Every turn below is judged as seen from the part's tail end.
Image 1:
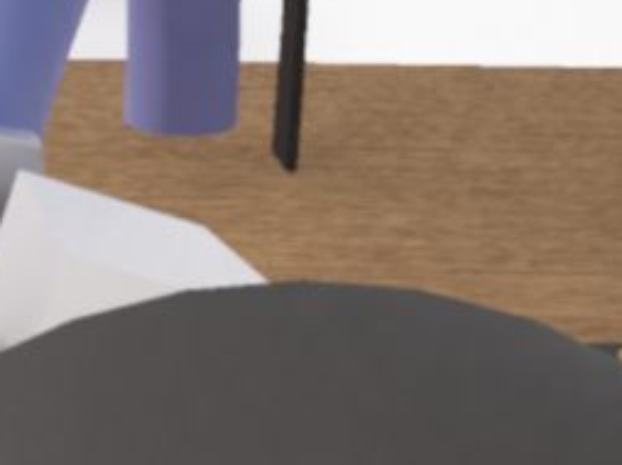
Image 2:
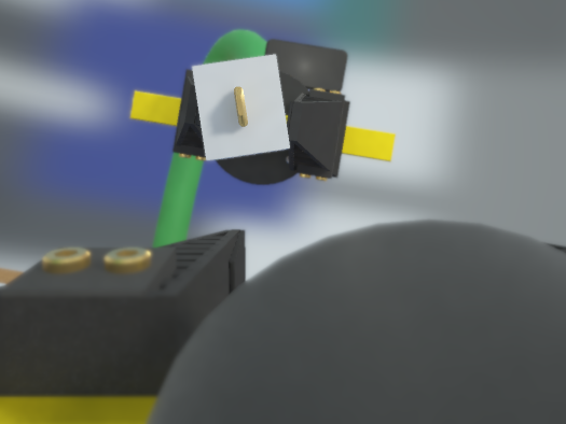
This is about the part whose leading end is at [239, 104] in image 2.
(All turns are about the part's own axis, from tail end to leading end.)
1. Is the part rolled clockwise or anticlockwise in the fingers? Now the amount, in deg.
Clockwise, 18°

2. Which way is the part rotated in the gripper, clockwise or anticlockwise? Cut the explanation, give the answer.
Clockwise
